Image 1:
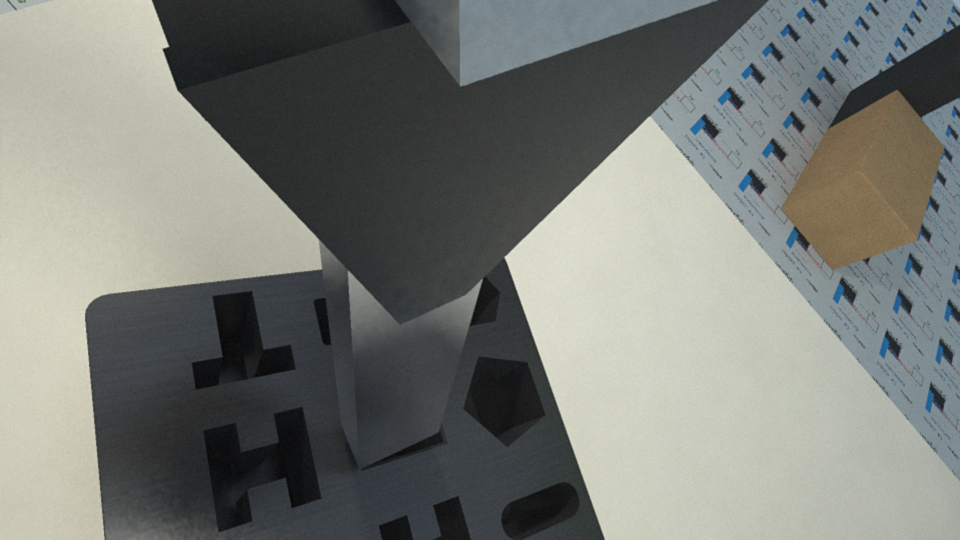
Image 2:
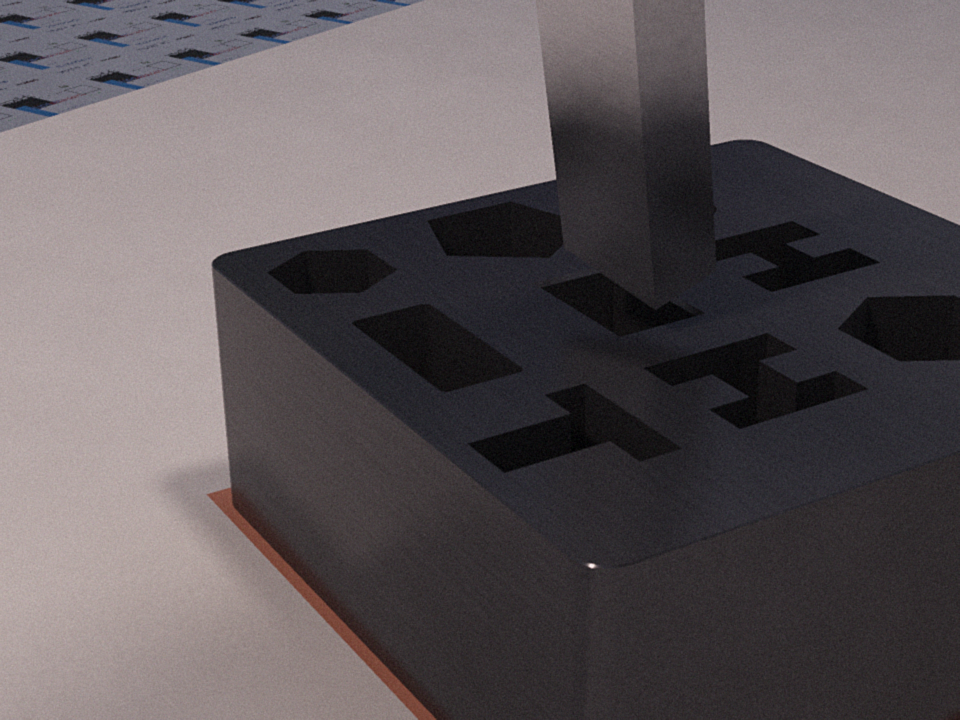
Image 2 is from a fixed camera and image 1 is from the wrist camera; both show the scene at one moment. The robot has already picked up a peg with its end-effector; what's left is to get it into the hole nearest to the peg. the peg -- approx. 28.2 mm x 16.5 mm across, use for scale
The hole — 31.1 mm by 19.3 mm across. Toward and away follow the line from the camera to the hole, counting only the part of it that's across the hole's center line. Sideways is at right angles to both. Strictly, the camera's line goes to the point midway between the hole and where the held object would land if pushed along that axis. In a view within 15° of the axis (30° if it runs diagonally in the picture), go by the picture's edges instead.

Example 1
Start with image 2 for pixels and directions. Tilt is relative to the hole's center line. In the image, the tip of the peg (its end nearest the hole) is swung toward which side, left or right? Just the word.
right

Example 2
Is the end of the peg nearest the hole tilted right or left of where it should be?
right

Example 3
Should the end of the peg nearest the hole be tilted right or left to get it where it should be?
left

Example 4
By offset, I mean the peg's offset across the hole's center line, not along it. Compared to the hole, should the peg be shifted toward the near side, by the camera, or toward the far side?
Toward the far side, 5 mm.

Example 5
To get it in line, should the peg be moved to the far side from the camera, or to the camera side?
To the far side from the camera, 5 mm.

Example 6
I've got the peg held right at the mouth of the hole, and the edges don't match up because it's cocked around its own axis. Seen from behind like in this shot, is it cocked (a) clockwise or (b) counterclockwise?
b

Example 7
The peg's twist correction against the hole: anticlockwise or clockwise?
The twist correction is clockwise.

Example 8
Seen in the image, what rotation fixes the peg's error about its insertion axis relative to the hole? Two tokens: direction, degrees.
clockwise 6

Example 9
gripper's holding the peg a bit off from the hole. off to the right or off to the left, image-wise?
to the right

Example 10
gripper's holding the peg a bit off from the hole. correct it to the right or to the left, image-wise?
to the left

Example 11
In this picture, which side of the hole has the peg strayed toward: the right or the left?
It has strayed toward the right.

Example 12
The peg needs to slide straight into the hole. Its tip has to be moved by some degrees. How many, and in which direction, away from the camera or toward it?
17 degrees, toward the camera.
